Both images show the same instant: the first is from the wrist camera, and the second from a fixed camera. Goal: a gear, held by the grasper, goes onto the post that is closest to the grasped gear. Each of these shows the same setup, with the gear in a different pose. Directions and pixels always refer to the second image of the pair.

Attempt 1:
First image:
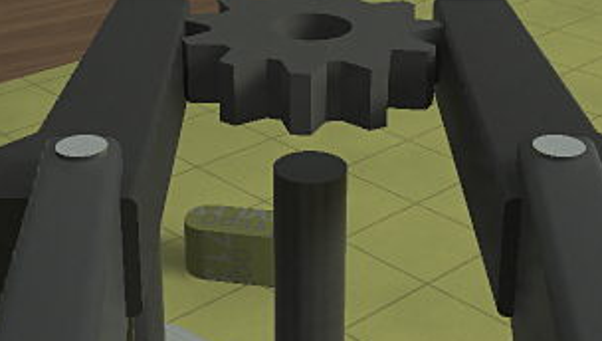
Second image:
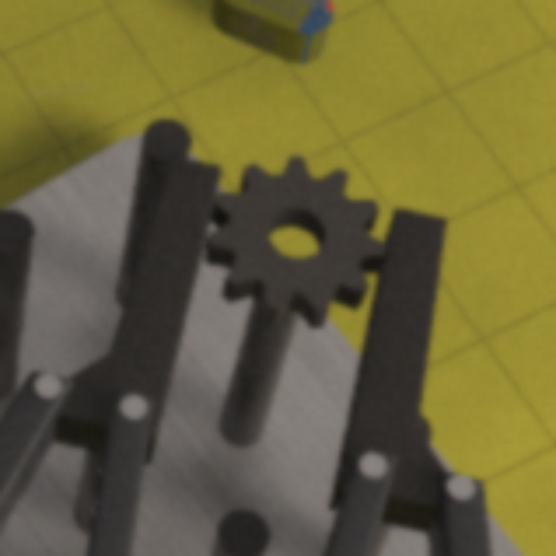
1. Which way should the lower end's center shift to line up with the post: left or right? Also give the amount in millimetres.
0.0 mm
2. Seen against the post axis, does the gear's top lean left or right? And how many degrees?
0.0 degrees
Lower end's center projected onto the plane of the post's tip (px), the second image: [283, 281]

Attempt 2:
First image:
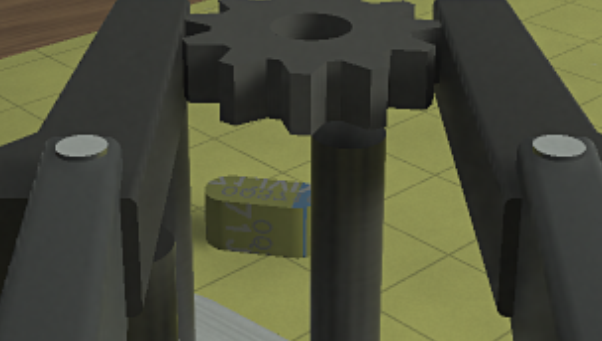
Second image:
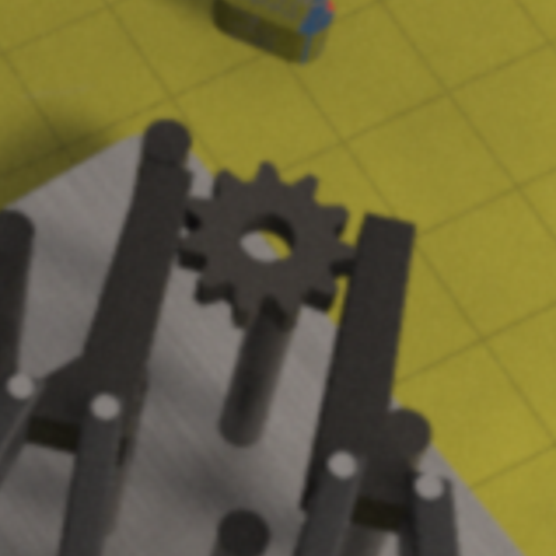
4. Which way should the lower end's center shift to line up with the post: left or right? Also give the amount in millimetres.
Right, 4.8 mm
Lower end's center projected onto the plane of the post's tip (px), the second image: [258, 273]

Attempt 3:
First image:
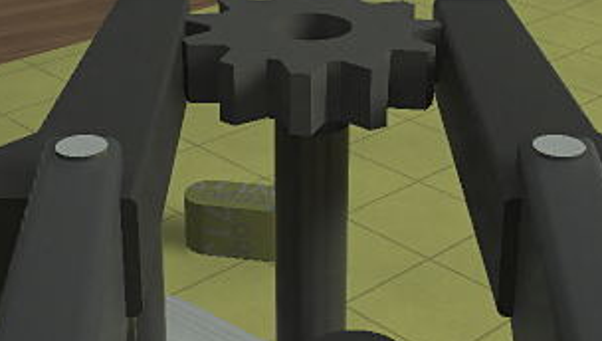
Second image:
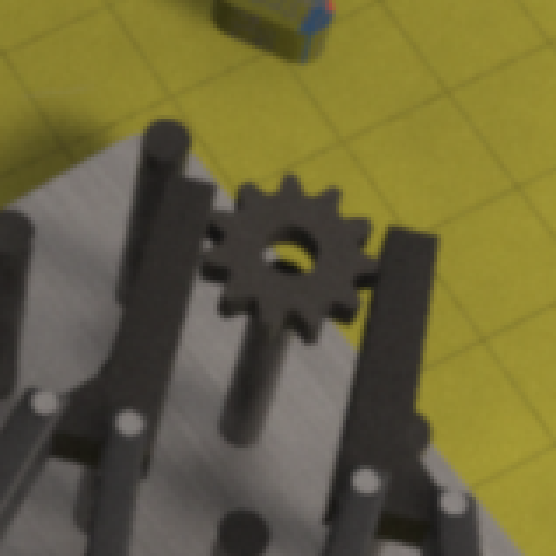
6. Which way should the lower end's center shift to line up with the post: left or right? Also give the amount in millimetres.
Right, 0.2 mm
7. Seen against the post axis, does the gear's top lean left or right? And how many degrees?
0.0 degrees
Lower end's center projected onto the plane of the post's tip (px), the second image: [282, 282]

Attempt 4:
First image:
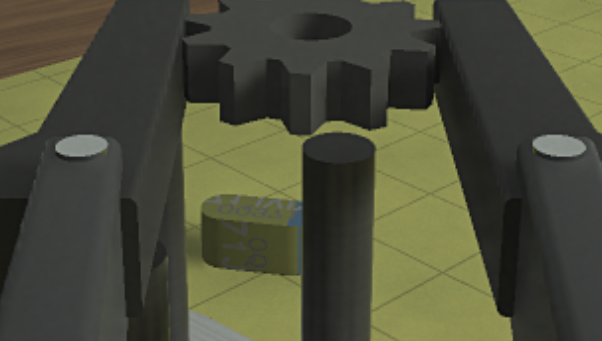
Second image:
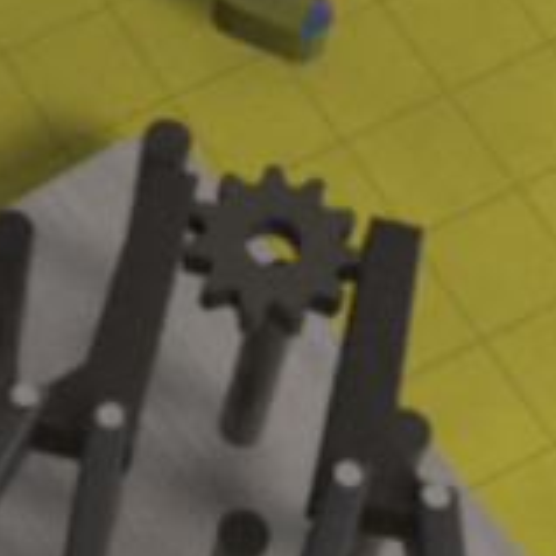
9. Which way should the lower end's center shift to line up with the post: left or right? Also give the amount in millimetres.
Right, 3.6 mm
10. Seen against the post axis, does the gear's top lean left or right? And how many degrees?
0.0 degrees
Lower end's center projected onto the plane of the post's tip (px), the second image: [261, 285]

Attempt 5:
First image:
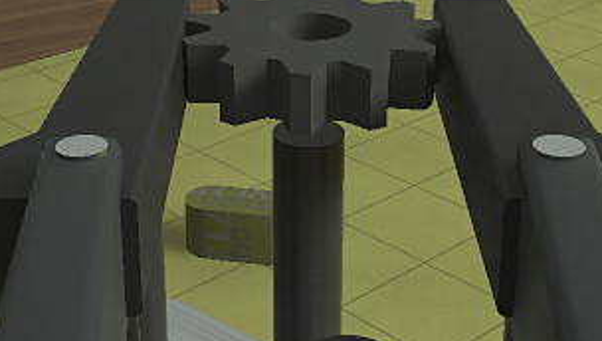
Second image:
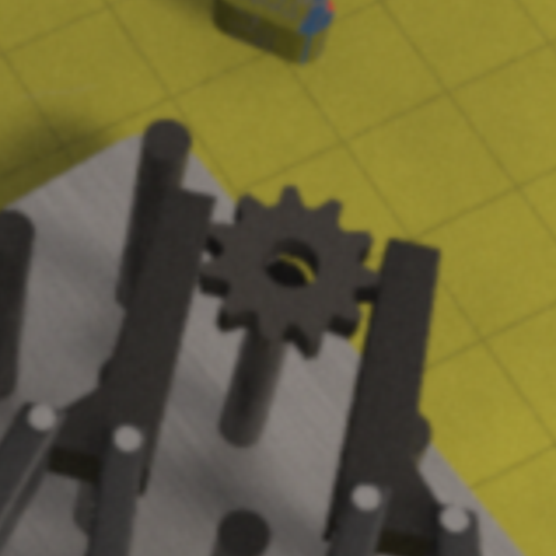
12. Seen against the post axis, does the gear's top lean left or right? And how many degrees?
0.0 degrees
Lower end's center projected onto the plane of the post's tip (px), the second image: [279, 304]

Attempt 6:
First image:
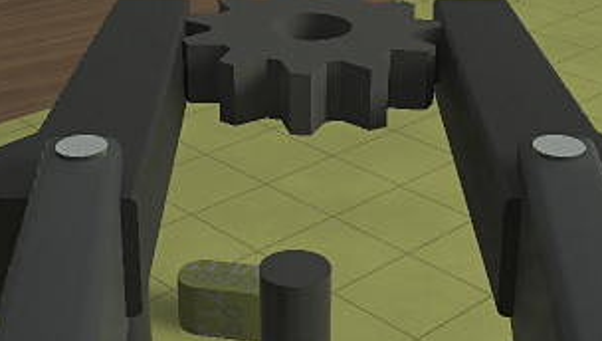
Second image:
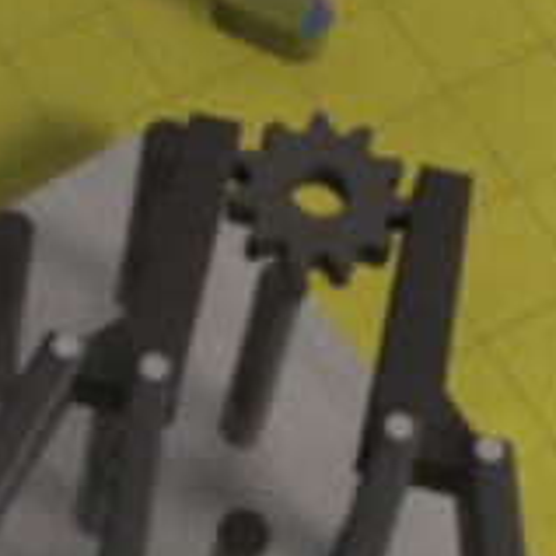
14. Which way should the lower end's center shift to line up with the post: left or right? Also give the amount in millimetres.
Left, 1.8 mm
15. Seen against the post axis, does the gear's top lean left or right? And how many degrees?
0.0 degrees
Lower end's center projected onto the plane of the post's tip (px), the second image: [294, 276]
